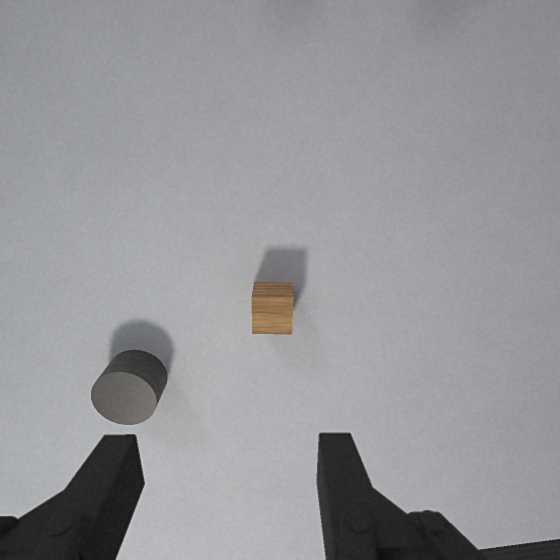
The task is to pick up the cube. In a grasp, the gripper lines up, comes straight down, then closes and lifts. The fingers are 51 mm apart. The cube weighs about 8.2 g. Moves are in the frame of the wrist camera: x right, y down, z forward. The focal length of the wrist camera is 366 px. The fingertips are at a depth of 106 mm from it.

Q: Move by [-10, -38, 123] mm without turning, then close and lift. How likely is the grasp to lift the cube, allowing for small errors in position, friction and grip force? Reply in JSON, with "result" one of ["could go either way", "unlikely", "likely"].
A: {"result": "unlikely"}
